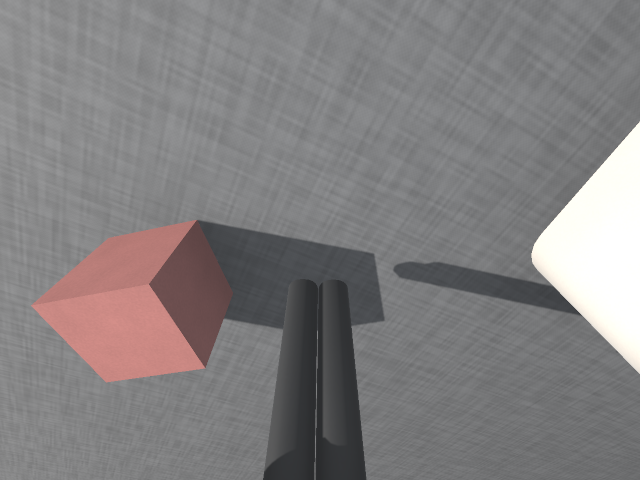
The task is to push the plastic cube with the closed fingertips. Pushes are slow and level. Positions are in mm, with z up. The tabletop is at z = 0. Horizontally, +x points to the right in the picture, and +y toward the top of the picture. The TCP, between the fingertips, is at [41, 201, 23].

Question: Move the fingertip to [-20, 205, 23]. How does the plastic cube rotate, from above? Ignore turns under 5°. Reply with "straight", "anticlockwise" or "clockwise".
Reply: anticlockwise

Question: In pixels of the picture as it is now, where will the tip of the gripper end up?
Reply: [147, 276]

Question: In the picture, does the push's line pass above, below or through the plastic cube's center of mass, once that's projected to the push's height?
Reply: Above it

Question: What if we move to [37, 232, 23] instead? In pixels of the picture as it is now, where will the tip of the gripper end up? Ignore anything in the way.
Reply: [306, 208]
